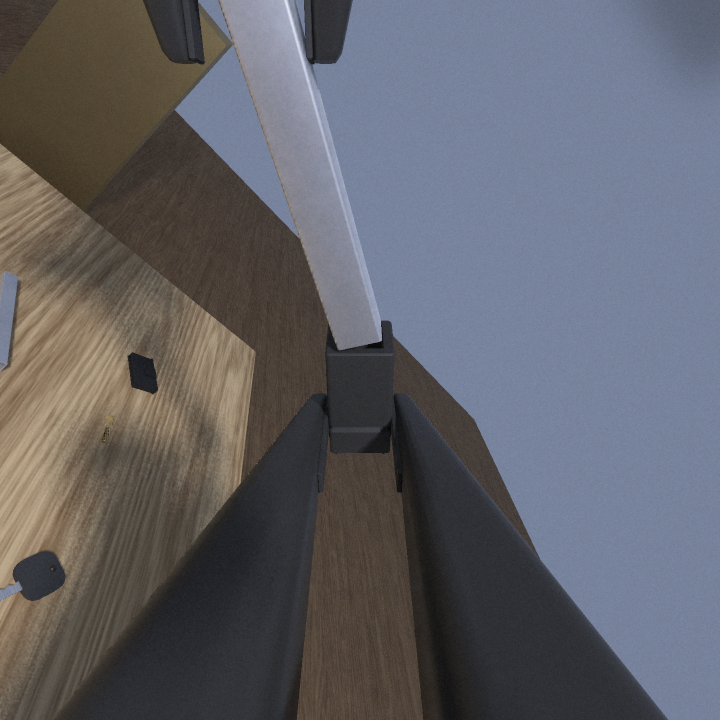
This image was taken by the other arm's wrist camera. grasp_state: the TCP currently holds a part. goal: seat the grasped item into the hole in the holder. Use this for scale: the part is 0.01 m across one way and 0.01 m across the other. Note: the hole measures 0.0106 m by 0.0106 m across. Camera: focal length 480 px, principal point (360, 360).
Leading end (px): (359, 333)
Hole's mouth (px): (360, 336)
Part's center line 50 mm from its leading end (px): (284, 84)
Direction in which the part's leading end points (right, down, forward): [0.25, 0.79, 0.56]
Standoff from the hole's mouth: 2.2 mm
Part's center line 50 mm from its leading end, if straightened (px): (359, 73)
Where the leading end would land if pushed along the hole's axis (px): (359, 342)
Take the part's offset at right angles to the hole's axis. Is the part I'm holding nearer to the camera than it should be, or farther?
It's nearer than it should be.
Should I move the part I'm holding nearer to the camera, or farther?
I should move it farther.
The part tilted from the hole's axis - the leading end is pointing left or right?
Right
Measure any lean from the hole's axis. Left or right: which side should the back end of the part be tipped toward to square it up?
Right
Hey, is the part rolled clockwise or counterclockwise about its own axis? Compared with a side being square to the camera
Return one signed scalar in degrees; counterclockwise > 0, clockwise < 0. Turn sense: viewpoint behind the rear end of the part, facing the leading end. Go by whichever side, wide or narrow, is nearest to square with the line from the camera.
-9
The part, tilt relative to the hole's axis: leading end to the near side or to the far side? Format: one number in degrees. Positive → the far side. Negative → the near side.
1
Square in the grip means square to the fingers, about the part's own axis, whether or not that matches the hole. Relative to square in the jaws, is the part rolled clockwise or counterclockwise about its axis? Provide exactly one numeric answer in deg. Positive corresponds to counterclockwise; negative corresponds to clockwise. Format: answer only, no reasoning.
0
